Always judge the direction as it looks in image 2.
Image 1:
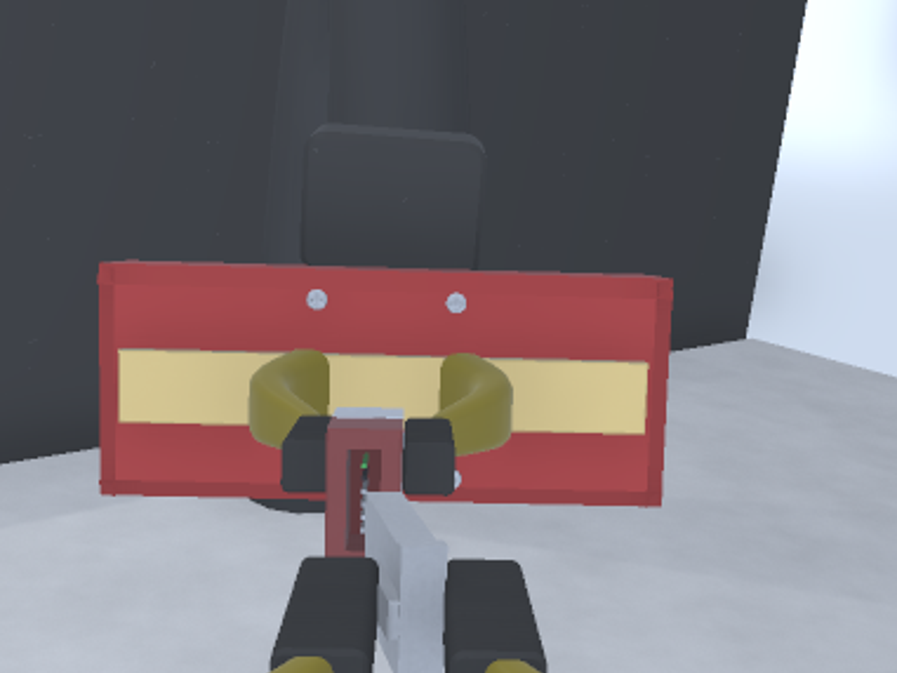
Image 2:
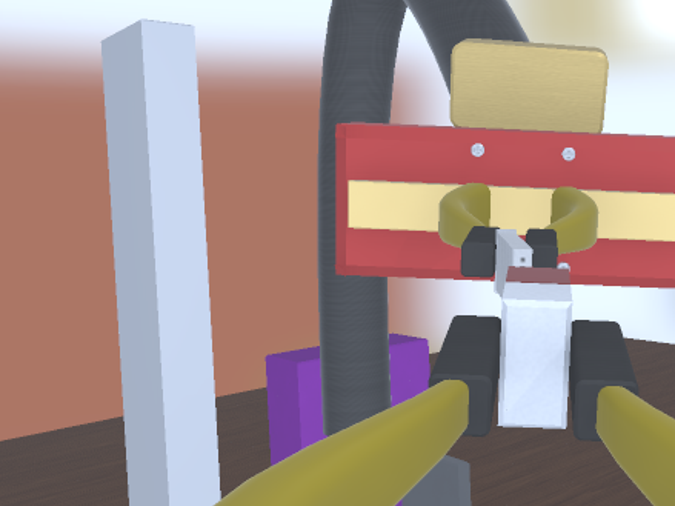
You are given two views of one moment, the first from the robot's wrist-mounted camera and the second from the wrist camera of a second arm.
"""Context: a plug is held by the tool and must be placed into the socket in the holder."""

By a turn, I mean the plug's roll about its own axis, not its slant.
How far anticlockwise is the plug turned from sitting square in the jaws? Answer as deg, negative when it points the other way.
0.3
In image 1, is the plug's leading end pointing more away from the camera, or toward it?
away
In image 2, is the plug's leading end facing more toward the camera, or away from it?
toward
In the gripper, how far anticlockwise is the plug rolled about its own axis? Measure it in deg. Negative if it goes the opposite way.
0.3
